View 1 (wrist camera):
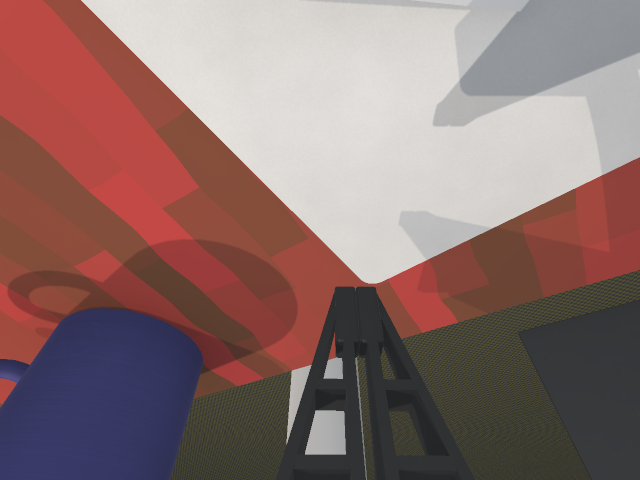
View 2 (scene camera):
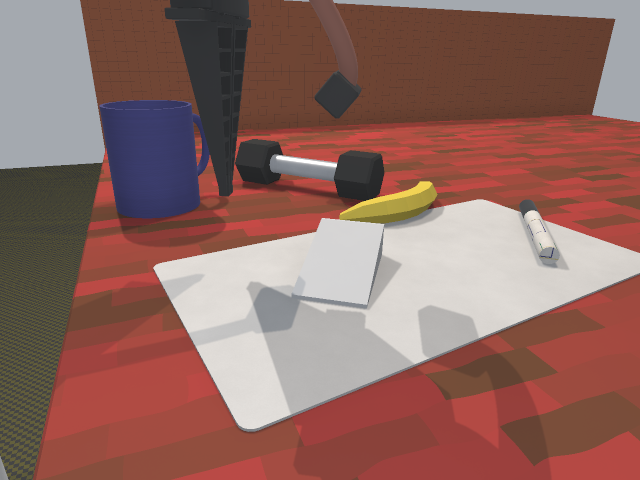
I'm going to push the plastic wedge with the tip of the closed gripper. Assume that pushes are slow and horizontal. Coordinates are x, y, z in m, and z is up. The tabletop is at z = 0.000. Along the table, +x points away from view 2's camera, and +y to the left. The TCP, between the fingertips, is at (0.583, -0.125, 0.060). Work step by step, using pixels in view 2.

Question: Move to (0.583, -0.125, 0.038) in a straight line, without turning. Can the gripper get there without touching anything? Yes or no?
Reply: Path of the gripper's tip: (226, 194) to (228, 220)
Height above the table: 0.060 m to 0.038 m
Nothing is in the way.
Answer: Yes
